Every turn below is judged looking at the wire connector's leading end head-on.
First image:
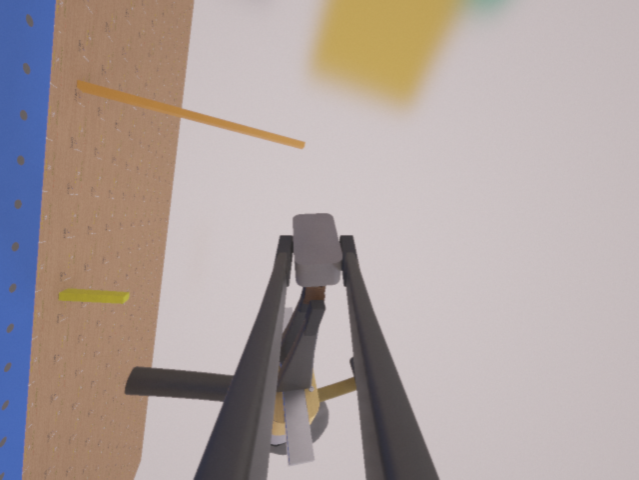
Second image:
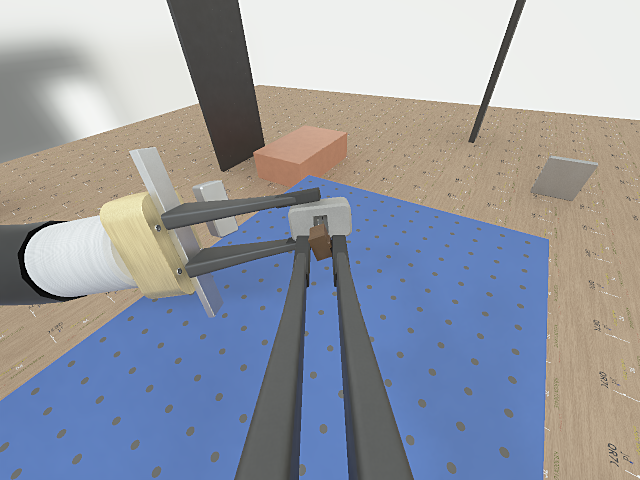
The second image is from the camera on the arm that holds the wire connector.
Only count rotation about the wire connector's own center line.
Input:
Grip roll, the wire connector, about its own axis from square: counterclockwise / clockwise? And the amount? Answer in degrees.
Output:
20° clockwise

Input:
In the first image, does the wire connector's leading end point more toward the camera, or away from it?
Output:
toward
